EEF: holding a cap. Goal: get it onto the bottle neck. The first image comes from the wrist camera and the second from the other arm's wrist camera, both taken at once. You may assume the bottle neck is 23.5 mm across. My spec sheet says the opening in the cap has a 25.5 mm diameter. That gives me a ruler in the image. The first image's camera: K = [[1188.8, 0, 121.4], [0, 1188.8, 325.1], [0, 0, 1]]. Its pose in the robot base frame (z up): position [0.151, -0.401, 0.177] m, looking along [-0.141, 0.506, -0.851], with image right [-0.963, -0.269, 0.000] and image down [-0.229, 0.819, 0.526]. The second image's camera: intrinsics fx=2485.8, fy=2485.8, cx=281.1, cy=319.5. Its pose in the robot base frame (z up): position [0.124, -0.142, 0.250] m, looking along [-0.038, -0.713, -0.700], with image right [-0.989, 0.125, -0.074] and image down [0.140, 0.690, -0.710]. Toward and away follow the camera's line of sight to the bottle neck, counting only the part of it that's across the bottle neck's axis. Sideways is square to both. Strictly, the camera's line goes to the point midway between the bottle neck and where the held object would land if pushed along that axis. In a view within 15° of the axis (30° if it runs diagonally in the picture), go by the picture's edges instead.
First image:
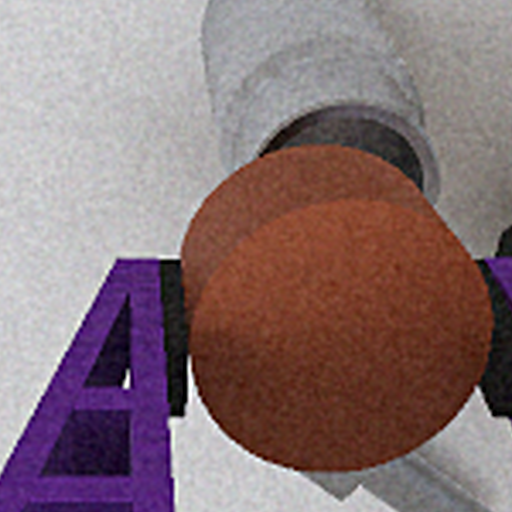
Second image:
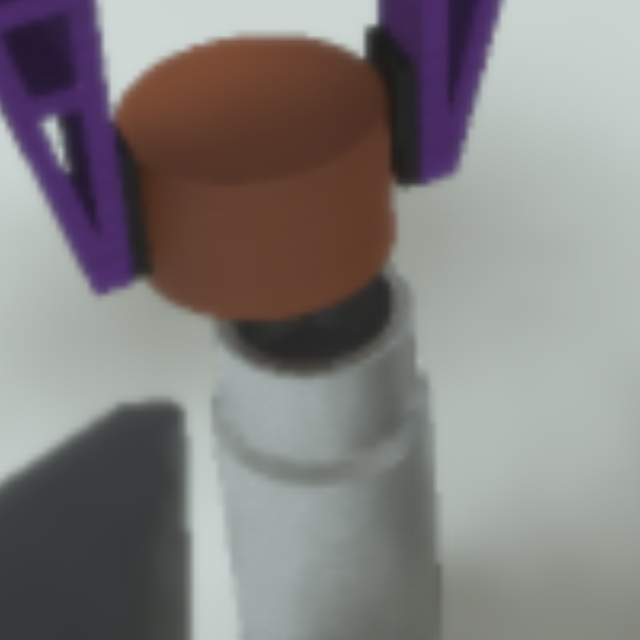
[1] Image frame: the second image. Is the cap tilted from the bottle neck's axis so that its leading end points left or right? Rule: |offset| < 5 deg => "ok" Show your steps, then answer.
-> Leading end at (266, 241)
10 mm back along its center line: (257, 167)
If it were straight, that would be at (258, 174)
The difference has a component of 1.2 px left
At about 9.2 px/mm, that's 1.2 / 9.2 = 0.1 mm
Its tail end leans asin(0.1 / 10) = 1° that way, so its leading end points right
Answer: ok

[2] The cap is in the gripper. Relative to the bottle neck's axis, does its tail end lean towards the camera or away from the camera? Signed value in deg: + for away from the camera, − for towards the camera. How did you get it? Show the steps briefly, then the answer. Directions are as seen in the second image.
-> Leading end at (266, 241)
10 mm back along its center line: (257, 167)
If it were straight, that would be at (258, 174)
The difference has a component of 7.1 px away from the camera
At about 6.04 px/mm, that's 7.1 / 6.04 = 1.2 mm
Its tail end leans asin(1.2 / 10) = 7° that way, so its leading end points towards the camera
Answer: 7

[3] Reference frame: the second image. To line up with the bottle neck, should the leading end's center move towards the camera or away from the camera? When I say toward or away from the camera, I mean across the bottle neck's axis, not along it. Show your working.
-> The second image: leading end at (266, 241), bottle neck at (311, 303)
The first image: leading end at (309, 272), bottle neck at (342, 193)
Let g be the gap along the axis, d the offset away from the second image's camera, and s the offset to the right in the second image
s ≈ -4.5 mm
In the second image it looks 7.4 mm out along the axis: 0.72 g + 0.7 d + 0.01 s = 7.4
In the first image it looks 6.8 mm out along the axis: 0.46 g - 0.66 d + 0.6 s = 6.8
Solving: g = 14.5 mm, d = -4.3 mm
Answer: Away
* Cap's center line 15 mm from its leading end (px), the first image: (335, 330)
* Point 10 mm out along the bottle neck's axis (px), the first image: (356, 231)
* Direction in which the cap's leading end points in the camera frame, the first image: [-0.03, -0.42, 0.91]
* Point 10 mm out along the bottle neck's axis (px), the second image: (306, 241)
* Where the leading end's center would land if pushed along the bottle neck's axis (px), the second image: (275, 333)
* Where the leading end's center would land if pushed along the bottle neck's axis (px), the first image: (293, 213)

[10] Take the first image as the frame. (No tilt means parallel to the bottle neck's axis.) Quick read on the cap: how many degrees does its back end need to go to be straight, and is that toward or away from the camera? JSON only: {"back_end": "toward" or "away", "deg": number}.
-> {"back_end": "away", "deg": 6}

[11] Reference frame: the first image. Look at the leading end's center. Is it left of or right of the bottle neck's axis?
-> Left

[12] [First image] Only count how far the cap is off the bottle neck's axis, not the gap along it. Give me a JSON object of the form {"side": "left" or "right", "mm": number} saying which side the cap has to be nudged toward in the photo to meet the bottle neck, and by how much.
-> {"side": "right", "mm": 6.2}
